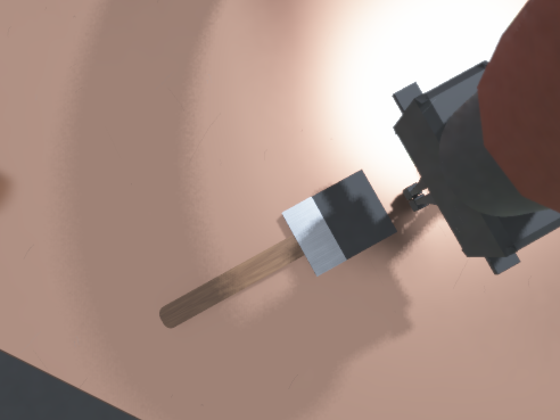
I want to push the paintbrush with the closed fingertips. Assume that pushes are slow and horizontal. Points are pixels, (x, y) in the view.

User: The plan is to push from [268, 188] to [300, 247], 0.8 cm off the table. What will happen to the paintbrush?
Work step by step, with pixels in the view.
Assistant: In the view, it goes mostly down.
The center of mass is at [298, 245].
The push's line passes through the center of mass.
Pushing down, through the center of mass, slides it with almost no turn.
Answer: It slides along with almost no turn.
